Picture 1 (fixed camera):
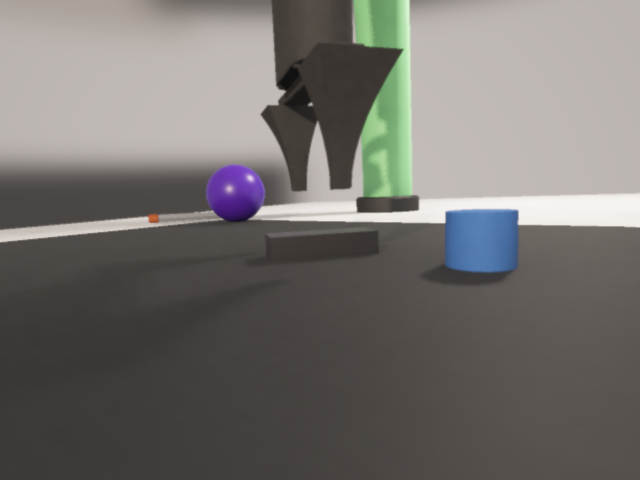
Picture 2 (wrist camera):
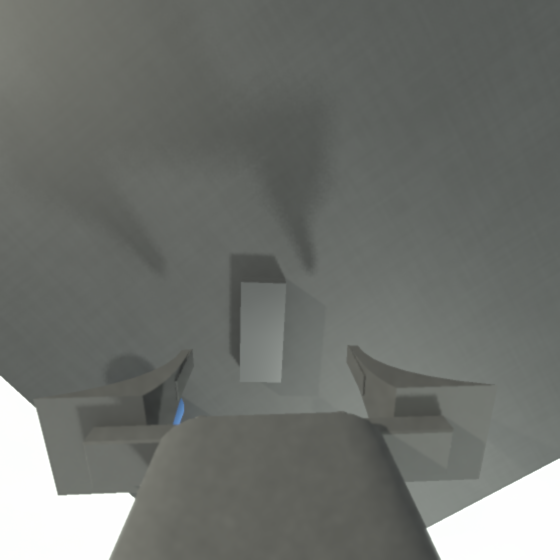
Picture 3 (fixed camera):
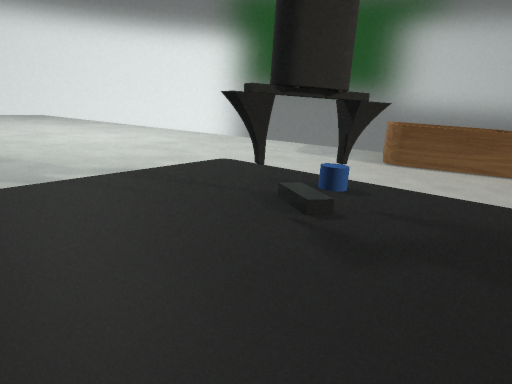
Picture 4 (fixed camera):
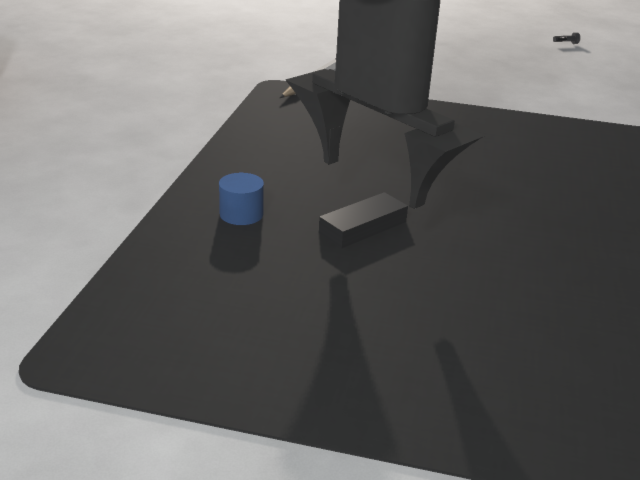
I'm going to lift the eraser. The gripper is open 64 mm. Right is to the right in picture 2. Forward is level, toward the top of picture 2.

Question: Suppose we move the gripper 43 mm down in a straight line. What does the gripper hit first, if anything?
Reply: The table
